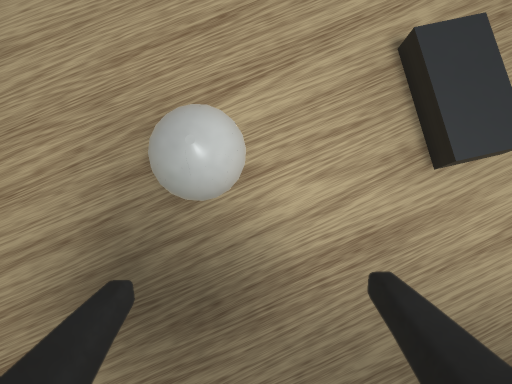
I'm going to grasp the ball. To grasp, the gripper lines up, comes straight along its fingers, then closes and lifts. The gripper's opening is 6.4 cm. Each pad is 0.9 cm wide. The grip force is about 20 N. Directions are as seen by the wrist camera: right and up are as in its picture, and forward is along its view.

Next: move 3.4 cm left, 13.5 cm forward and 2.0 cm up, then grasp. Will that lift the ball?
No.
